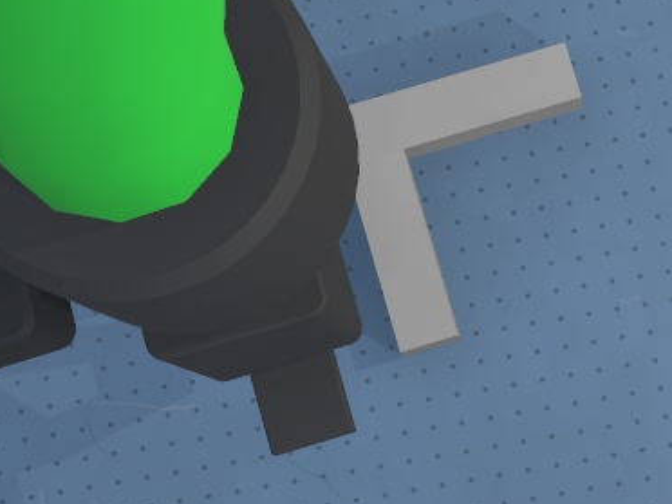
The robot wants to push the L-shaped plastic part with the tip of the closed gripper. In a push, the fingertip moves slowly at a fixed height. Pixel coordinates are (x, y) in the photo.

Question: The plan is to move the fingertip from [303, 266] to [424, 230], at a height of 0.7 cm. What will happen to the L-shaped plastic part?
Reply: It slides, and turns counterclockwise by about 10° (seen from above).
